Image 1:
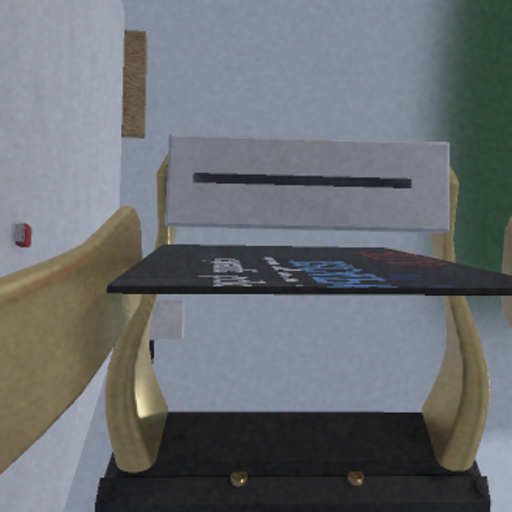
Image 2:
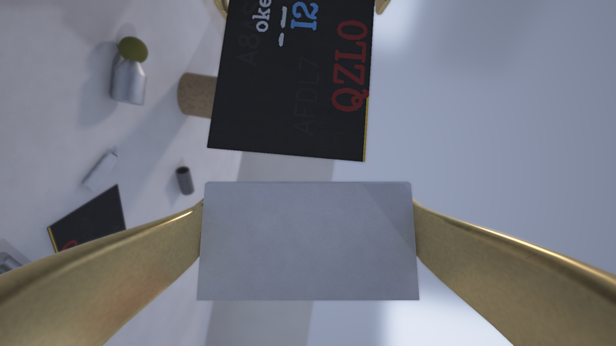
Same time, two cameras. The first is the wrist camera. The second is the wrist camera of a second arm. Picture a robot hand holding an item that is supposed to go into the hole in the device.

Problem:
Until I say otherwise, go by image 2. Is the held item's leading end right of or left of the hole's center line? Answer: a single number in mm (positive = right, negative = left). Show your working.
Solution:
Tip at (285,155), hole at (303,185)
Gap along the axis ≈ 8.2 mm
Pushed straight in, it lands at (285,178)
Its miss has a component of 18.1 px left
Scale that way ≈ 2.74 px/mm
Offset = 18.1 / 2.74 = 6.6 mm
Answer: -6.6

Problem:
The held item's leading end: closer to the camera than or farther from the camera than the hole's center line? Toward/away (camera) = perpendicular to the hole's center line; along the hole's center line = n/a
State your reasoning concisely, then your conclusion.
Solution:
Tip at (285,155), hole at (303,185)
Gap along the axis ≈ 8.2 mm
Pushed straight in, it lands at (285,178)
Its miss has a component of 6.7 px closer to the camera
Scale that way ≈ 0.4 px/mm
Offset = 6.7 / 0.4 = 16.8 mm
Answer: Closer

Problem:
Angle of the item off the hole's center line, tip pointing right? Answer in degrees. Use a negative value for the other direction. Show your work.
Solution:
Tip at (285,155)
50 mm back along its center line: (299,22)
If it were straight, that would be at (287,25)
The difference has a component of 12.1 px right
At about 2.7 px/mm, that's 12.1 / 2.7 = 4.5 mm
Its back end leans asin(4.5 / 50) = 5° that way, so its tip points left
Answer: -5

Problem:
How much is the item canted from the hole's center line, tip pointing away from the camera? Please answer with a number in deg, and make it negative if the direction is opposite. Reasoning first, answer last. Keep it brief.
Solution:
Tip at (285,155)
50 mm back along its center line: (299,22)
If it were straight, that would be at (287,25)
The difference has a component of 4.0 px closer to the camera
At about 1.99 px/mm, that's 4.0 / 1.99 = 2.0 mm
Its back end leans asin(2.0 / 50) = 2° that way, so its tip points farther from the camera
Answer: 2
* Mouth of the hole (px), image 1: (303,180)
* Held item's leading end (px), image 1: (279,247)
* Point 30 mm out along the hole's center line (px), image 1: (309,169)
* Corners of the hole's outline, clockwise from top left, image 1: (193,172), (411,178), (411,188), (192,182)
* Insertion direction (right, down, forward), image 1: [-0.08, 0.12, 0.99]
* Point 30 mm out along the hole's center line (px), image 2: (303,114)
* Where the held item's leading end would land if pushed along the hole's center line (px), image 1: (278,247)
